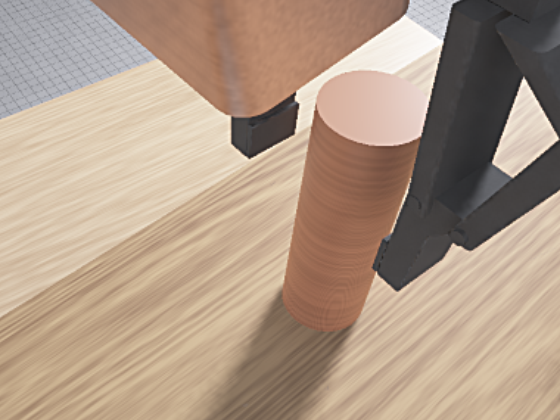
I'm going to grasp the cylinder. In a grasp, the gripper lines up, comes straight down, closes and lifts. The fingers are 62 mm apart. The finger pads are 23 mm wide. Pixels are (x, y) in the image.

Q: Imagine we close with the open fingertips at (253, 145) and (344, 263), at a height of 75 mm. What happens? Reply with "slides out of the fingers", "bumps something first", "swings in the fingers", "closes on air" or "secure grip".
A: slides out of the fingers
